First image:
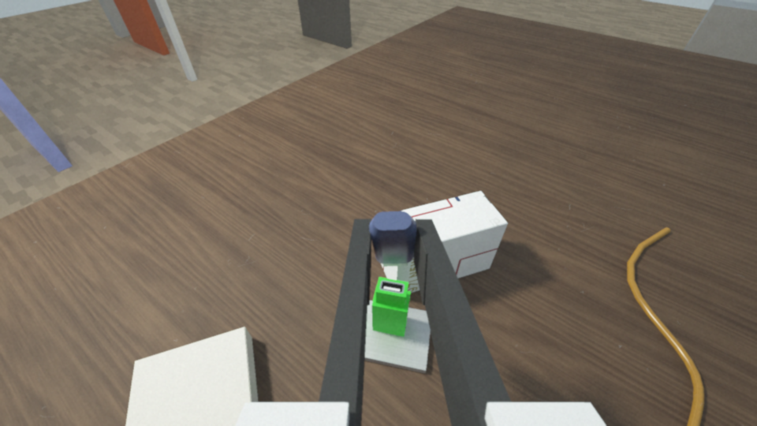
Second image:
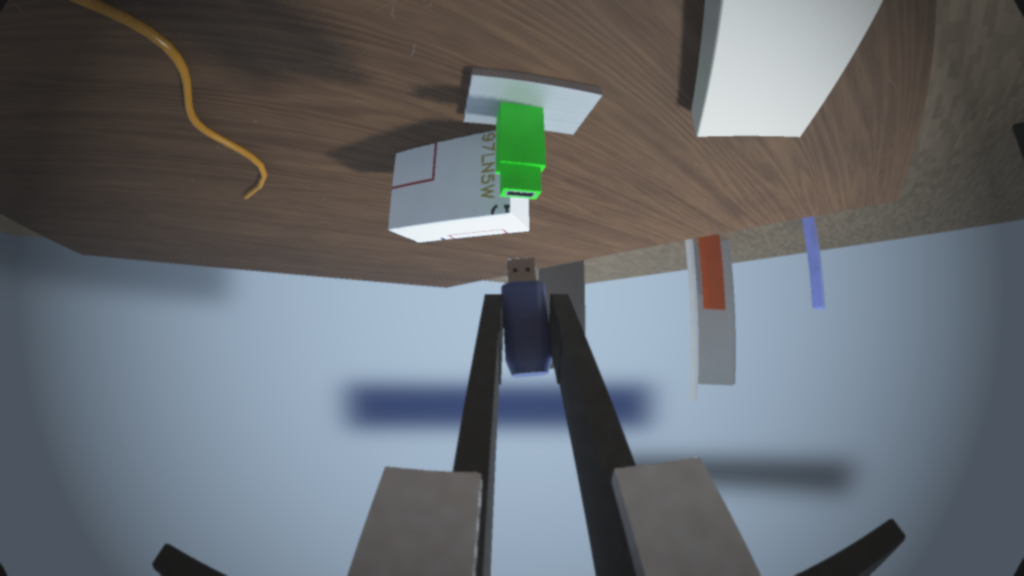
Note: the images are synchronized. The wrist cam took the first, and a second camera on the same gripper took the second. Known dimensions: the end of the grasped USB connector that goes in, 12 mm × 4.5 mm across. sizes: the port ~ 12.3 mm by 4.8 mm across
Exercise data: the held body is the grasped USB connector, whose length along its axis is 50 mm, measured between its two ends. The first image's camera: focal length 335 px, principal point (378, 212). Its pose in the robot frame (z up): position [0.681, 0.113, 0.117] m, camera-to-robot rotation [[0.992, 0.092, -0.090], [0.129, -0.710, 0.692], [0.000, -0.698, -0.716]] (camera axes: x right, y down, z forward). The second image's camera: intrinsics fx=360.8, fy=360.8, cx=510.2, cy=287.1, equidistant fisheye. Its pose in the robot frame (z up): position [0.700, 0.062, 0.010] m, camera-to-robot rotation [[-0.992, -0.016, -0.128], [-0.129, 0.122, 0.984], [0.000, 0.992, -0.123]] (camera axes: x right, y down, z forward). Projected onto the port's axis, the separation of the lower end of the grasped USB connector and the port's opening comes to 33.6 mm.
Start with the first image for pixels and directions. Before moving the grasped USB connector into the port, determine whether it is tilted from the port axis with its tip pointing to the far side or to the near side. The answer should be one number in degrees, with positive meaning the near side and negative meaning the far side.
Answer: -18
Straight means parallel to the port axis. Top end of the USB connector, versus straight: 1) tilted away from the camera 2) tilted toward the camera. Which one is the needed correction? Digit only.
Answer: 1
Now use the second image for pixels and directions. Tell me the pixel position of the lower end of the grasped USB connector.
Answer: (520, 260)
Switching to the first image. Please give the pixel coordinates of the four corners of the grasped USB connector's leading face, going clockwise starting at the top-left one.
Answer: (383, 258), (406, 257), (407, 266), (383, 266)
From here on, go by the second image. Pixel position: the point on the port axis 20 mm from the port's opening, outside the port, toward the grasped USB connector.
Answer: (520, 234)
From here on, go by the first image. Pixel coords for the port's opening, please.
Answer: (392, 286)
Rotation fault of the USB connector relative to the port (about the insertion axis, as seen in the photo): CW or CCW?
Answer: CCW
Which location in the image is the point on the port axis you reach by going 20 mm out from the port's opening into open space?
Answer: (393, 267)
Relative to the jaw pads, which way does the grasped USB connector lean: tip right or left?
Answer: Right
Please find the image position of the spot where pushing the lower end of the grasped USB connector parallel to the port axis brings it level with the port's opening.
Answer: (393, 296)
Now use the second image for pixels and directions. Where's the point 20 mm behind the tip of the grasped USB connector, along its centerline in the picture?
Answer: (524, 303)
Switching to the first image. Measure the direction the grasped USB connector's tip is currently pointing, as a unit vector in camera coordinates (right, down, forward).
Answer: [0.06, 0.44, 0.90]
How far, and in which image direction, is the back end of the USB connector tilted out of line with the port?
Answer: 2° to the left
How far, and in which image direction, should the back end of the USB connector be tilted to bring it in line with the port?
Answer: 2° to the right
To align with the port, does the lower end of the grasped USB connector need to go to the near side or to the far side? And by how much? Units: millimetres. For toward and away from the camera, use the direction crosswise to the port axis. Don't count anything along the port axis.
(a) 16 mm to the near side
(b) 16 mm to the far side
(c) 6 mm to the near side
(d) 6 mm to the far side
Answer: d
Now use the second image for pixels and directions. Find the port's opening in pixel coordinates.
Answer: (520, 193)
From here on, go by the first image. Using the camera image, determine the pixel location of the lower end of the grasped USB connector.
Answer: (395, 262)
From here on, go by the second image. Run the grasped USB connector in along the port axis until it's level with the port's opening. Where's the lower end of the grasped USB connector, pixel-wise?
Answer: (519, 188)
